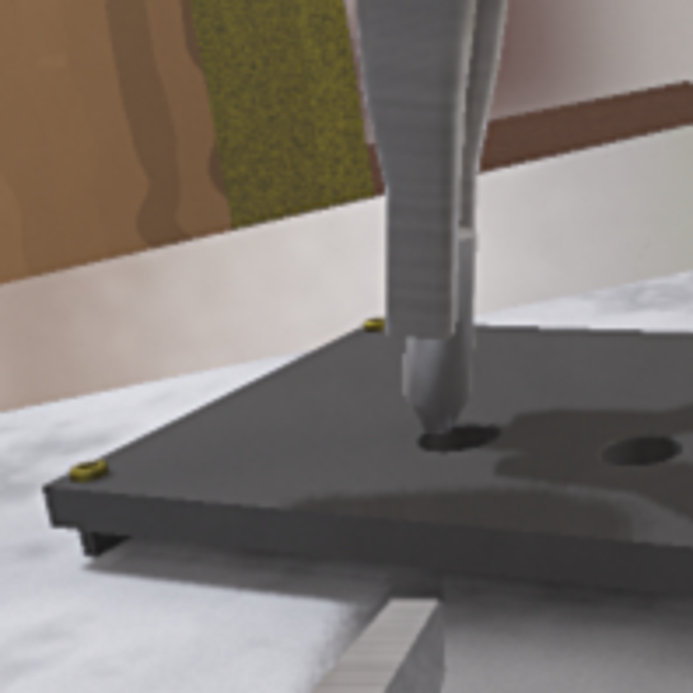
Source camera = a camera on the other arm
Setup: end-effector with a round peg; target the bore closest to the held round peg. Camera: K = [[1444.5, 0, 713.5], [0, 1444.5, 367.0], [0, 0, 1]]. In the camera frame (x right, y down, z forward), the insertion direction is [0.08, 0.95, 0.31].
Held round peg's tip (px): [437, 430]
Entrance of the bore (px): [458, 436]
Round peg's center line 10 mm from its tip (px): [438, 376]
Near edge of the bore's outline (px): [461, 449]
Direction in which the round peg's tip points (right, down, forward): [-0.09, 0.95, 0.30]
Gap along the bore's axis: 0.5 mm
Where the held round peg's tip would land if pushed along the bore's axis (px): [437, 433]

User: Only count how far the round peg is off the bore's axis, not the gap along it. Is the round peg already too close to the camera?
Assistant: No

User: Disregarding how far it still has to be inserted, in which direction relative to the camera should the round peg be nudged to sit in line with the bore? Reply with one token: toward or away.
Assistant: toward

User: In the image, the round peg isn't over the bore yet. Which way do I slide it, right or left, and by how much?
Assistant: Right, 3.6 mm

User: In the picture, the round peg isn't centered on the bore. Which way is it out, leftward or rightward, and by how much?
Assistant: Leftward, 3.6 mm
